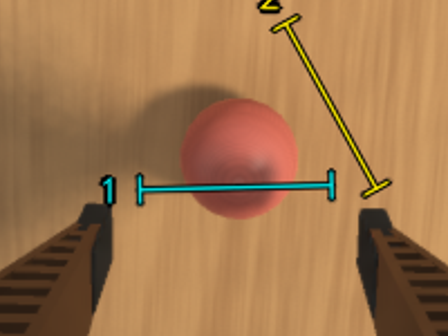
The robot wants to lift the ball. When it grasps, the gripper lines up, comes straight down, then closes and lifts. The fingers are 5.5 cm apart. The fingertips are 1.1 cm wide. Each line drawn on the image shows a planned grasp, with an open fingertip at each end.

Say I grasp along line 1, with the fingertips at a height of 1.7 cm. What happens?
It's held firmly, and lifts cleanly.
